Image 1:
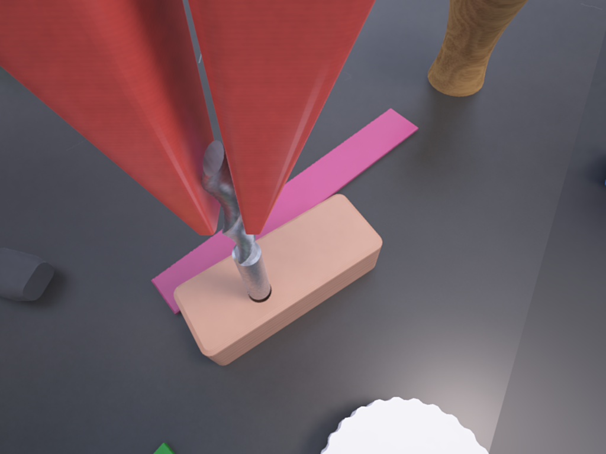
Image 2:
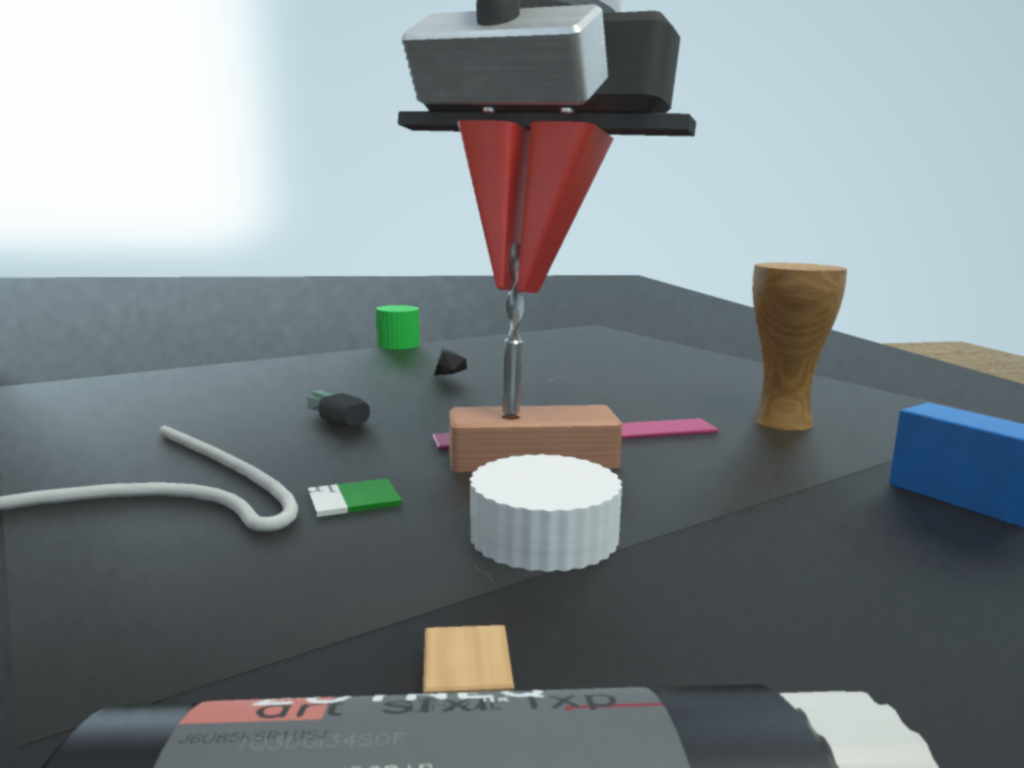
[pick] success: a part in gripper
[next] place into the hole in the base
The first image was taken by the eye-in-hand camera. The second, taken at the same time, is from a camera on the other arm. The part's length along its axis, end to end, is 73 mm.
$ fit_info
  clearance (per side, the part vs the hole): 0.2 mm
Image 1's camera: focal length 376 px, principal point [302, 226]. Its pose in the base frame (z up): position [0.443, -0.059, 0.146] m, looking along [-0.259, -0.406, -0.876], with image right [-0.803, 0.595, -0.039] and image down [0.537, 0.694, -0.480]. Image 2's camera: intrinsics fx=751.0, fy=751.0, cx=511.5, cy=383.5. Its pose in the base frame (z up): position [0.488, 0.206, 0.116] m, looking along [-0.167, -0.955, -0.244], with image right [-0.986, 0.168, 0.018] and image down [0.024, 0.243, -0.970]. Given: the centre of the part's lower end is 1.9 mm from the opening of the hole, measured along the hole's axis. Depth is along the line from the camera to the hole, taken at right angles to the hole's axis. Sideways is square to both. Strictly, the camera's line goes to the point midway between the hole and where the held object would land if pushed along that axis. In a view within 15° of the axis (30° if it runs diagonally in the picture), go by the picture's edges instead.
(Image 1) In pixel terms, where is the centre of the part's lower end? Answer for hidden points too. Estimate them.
[259, 289]
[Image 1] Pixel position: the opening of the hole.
[259, 291]
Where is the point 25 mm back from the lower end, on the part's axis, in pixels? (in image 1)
[249, 262]
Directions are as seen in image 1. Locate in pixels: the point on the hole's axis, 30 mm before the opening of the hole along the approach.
[244, 255]
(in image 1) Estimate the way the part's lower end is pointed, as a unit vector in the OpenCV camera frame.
[0.00, 0.45, 0.89]
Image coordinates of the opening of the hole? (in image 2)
[510, 417]
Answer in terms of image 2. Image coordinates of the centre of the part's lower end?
[511, 412]
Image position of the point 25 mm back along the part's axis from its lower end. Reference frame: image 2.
[513, 357]
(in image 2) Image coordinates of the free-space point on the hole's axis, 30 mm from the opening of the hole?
[512, 349]
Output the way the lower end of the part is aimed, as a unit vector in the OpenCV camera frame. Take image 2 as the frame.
[-0.04, 0.96, 0.29]
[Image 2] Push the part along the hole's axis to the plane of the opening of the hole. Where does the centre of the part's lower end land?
[510, 417]
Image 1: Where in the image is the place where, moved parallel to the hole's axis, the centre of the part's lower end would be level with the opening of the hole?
[260, 291]
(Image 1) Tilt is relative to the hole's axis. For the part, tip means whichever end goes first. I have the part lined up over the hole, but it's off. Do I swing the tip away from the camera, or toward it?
Toward the camera.
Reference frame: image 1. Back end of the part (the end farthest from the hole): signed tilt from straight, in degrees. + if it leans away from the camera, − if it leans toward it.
-2°
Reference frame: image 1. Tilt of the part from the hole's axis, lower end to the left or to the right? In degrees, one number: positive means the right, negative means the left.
-1
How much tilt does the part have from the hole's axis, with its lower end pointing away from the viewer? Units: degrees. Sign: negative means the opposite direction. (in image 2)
+3
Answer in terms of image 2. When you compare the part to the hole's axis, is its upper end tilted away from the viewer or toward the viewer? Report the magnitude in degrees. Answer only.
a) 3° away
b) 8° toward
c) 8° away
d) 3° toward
d
